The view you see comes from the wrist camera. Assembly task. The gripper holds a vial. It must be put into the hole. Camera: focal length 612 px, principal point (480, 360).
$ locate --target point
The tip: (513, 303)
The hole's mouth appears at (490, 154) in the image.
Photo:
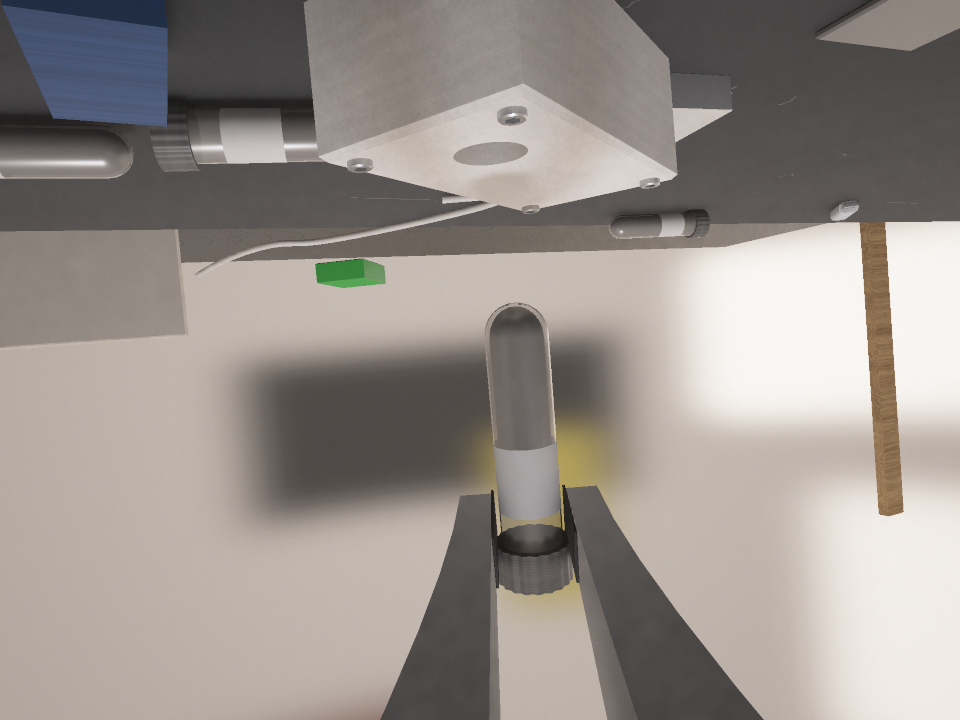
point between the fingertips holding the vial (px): (529, 510)
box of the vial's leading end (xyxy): [507, 302, 520, 303]
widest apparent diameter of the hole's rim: 75 px
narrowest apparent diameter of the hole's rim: 23 px
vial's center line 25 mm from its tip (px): (523, 420)
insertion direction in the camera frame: [-0.09, -1.00, -0.03]
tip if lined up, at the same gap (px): (503, 302)
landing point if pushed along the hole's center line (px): (501, 160)
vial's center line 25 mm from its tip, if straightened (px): (523, 422)

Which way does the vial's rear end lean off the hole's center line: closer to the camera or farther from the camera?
farther

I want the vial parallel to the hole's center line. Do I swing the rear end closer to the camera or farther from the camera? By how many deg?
6.1° closer

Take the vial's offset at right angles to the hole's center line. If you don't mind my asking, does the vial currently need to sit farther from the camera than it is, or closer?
closer

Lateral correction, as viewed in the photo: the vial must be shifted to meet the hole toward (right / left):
Left

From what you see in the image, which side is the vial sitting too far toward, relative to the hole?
The right
